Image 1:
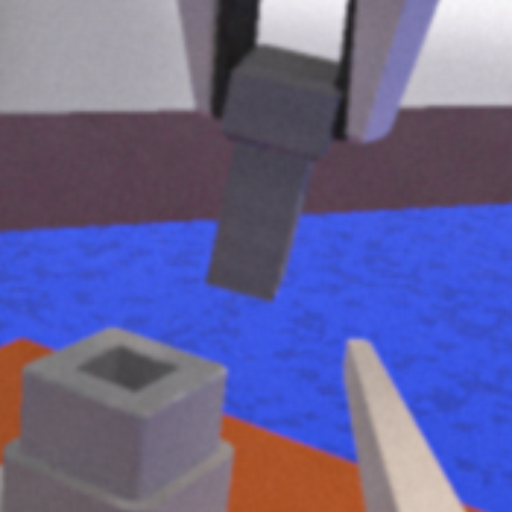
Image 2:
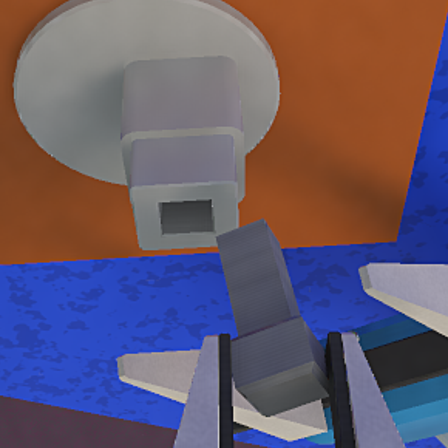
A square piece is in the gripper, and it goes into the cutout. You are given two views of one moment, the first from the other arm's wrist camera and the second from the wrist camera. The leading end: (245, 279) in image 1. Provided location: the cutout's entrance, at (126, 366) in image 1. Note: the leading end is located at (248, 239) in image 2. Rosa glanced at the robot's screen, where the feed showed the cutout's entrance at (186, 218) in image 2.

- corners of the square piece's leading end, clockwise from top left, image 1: (220, 258), (284, 276), (272, 303), (204, 284)
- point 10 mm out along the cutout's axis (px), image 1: (132, 292)
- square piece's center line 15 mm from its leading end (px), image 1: (272, 165)
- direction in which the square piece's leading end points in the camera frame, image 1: [-0.16, 0.86, 0.48]
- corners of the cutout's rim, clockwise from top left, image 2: (158, 203), (211, 200), (213, 232), (162, 235)
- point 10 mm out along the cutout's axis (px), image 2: (187, 263)
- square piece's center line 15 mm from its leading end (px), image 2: (268, 319)
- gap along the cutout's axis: 12.1 mm
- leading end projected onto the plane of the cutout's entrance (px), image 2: (242, 183)
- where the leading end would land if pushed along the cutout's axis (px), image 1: (234, 369)

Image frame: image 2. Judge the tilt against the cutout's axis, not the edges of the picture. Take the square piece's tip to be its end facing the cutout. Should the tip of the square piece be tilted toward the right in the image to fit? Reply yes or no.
yes

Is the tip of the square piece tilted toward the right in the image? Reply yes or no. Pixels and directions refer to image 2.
no

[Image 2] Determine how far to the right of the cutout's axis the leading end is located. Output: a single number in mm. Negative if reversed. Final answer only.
10.5

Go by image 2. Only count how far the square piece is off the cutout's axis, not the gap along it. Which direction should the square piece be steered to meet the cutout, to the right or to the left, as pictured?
It should be steered to the left.

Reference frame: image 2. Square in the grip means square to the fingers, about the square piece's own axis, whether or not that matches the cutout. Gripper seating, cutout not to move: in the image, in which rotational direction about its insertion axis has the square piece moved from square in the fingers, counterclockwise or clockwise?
Counterclockwise

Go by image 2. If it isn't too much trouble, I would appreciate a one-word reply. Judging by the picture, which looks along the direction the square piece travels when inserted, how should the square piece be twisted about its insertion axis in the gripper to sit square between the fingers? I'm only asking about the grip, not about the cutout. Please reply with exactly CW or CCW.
CW

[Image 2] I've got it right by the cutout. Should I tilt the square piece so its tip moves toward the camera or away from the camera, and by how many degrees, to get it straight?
Tip away from the camera, 2°

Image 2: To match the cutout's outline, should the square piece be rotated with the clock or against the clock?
with

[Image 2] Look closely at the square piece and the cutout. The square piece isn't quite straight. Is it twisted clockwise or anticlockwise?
anticlockwise

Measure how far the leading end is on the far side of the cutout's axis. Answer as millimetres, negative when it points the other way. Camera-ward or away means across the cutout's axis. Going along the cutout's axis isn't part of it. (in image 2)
-8.9
